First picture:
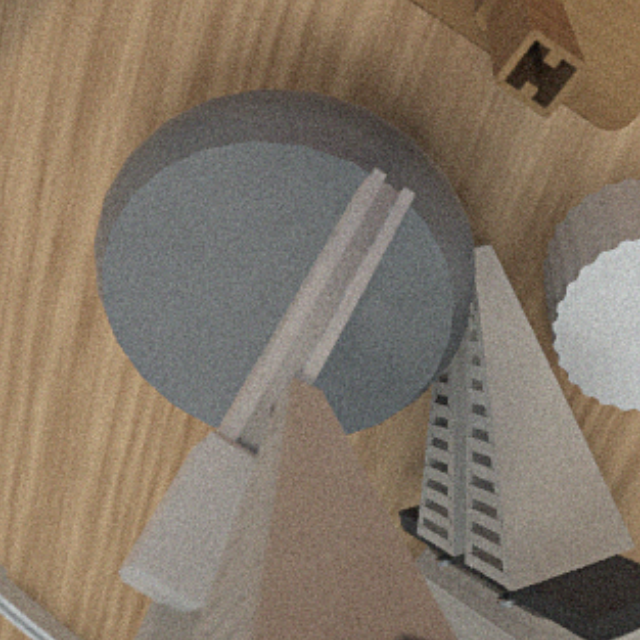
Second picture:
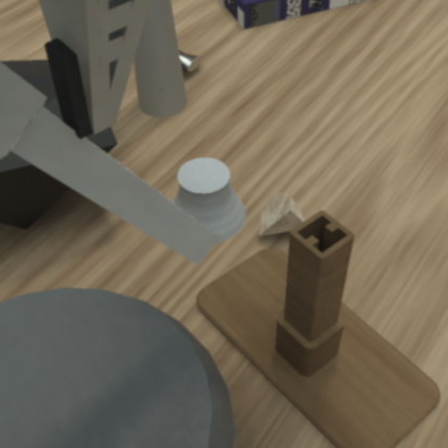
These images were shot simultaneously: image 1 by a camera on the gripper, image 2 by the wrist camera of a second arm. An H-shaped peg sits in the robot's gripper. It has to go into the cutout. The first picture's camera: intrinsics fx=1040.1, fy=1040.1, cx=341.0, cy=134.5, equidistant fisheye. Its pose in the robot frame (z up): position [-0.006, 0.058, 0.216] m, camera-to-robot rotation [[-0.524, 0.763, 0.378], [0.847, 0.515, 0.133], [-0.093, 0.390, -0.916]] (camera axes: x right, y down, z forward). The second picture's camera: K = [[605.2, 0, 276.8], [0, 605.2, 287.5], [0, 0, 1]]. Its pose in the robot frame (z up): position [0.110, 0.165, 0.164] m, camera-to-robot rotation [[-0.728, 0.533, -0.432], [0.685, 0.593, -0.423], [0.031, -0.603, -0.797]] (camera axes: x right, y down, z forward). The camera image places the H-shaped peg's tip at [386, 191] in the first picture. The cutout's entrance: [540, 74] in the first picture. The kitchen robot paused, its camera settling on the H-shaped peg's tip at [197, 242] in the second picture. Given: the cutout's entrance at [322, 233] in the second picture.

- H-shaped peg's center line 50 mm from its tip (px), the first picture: [241, 448]
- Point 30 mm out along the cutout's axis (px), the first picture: [559, 148]
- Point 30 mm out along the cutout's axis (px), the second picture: [335, 132]
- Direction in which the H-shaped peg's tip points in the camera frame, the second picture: [0.41, 0.29, 0.87]
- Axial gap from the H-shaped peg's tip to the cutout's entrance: 8.5 mm
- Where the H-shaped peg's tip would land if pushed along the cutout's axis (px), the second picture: [200, 266]
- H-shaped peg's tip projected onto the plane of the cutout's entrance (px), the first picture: [388, 169]

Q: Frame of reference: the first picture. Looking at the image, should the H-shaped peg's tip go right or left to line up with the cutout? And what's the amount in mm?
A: Right, 26.0 mm

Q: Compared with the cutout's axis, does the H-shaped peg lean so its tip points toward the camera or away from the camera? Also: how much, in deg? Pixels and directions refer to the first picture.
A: Toward, 23 degrees

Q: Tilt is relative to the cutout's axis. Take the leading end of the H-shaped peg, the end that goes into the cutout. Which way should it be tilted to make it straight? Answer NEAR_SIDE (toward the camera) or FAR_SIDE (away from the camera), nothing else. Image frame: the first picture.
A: FAR_SIDE

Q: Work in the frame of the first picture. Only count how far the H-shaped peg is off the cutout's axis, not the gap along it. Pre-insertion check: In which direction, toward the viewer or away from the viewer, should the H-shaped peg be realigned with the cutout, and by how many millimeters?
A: Toward the viewer, 15.9 mm

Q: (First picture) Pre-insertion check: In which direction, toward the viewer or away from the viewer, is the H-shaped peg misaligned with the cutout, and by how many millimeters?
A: Away from the viewer, 15.9 mm

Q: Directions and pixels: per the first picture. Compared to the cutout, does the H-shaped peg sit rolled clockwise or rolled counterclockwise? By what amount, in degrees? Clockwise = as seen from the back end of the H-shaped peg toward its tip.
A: Counterclockwise, 3 degrees

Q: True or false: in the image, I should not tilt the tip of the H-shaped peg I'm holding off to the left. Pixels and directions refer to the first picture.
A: False

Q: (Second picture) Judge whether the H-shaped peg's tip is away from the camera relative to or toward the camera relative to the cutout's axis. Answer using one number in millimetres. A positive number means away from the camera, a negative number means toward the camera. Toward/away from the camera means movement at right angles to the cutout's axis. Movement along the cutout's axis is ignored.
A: -11.0

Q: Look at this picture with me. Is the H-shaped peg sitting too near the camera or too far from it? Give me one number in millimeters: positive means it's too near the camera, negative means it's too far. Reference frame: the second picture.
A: +11.0 mm

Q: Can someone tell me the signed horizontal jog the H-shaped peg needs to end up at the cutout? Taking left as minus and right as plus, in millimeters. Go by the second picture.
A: +28.4 mm

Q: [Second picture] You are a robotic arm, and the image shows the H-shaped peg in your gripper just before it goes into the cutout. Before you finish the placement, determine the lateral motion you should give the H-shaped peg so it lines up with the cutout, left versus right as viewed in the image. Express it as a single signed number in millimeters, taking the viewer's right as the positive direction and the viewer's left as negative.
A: +28.4 mm
